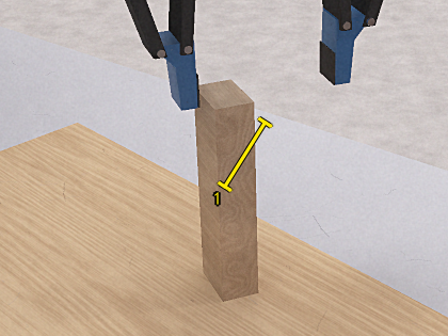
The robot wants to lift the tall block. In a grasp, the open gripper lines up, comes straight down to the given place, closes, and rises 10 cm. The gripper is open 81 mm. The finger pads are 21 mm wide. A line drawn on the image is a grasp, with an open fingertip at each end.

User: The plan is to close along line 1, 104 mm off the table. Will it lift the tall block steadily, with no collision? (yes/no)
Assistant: no
